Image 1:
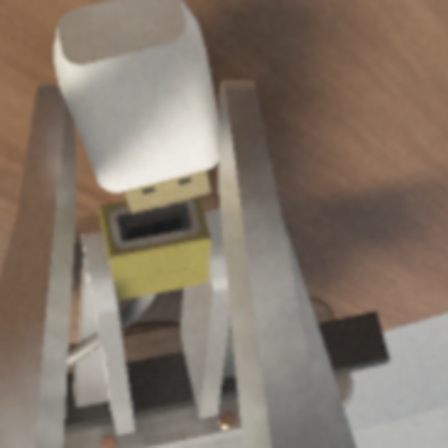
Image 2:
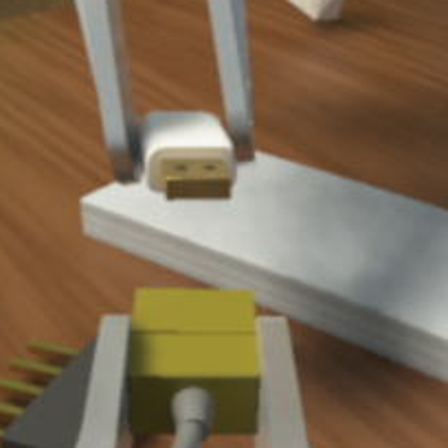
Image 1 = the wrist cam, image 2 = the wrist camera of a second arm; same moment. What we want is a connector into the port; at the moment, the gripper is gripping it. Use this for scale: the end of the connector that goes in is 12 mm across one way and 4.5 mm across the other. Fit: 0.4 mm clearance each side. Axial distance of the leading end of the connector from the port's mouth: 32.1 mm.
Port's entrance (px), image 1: [154, 222]
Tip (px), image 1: [168, 190]
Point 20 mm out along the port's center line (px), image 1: [153, 175]
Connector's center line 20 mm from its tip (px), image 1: [148, 122]
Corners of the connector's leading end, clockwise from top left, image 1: [125, 187], [204, 166], [211, 193], [132, 213]
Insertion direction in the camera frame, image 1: [-0.01, 0.42, 0.91]
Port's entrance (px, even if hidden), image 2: [194, 316]
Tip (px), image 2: [199, 188]
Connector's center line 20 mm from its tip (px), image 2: [187, 157]
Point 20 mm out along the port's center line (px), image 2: [194, 258]
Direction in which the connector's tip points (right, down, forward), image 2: [0.12, 0.47, -0.87]
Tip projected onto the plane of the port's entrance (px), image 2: [199, 272]
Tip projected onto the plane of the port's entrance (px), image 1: [168, 263]
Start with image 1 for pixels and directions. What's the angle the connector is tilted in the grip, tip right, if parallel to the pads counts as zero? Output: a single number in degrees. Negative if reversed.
8
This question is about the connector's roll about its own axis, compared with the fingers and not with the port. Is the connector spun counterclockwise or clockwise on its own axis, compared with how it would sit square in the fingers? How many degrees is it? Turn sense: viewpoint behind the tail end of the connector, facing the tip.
11 degrees counterclockwise
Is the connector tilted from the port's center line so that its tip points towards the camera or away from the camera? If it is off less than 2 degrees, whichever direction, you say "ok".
Towards
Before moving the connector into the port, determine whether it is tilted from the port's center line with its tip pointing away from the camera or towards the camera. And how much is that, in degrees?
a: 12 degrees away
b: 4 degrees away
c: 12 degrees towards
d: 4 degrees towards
d
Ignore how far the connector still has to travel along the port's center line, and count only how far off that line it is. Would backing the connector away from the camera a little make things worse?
No
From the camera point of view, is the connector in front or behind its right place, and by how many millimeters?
In front, 8 mm
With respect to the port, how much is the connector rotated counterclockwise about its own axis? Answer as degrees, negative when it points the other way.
1
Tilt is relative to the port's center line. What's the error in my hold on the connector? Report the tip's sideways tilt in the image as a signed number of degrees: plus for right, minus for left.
8°
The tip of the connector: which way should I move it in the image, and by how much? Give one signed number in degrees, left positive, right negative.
8°
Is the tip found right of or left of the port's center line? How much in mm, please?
2 mm right
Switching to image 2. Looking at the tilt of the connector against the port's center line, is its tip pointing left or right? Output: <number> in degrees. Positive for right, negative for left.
7
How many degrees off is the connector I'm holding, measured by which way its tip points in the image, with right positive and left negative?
7°
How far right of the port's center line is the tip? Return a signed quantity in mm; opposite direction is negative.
1
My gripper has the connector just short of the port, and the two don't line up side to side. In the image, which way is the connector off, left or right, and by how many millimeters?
Right, 1 mm
